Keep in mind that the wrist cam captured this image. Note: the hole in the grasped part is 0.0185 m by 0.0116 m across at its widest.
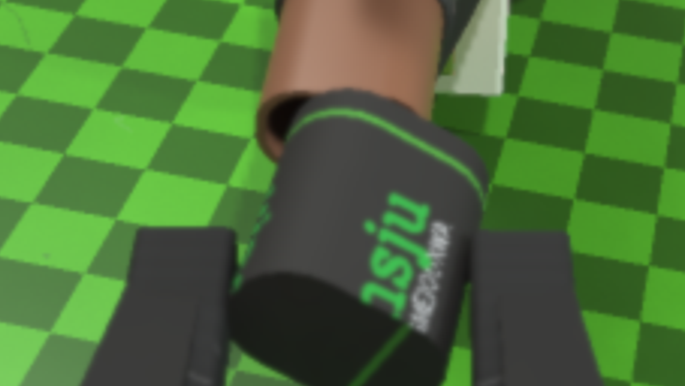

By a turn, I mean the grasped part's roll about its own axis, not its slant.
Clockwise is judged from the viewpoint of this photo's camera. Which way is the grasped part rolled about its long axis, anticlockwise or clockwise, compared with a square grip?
clockwise
